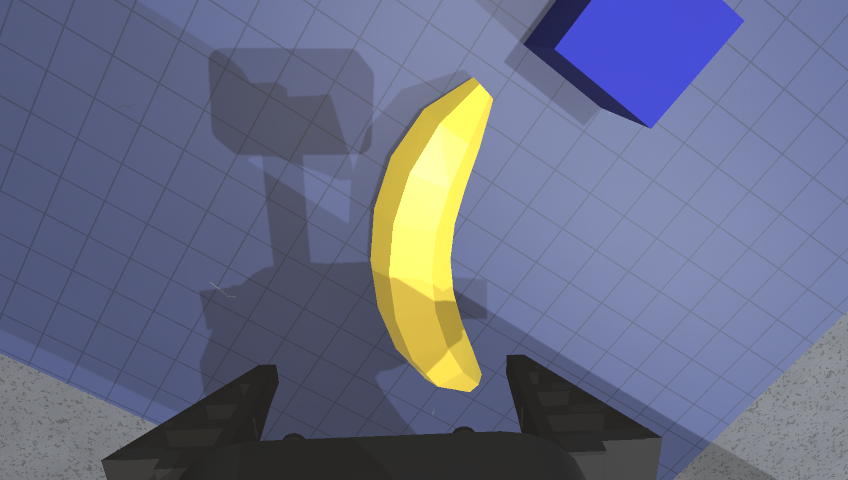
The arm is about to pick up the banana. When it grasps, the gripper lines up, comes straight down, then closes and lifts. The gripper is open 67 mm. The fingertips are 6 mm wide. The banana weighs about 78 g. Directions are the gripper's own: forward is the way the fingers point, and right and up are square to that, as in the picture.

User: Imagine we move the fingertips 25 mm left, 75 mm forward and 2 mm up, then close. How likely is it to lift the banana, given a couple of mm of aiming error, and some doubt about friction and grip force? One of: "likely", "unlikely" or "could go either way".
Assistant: unlikely
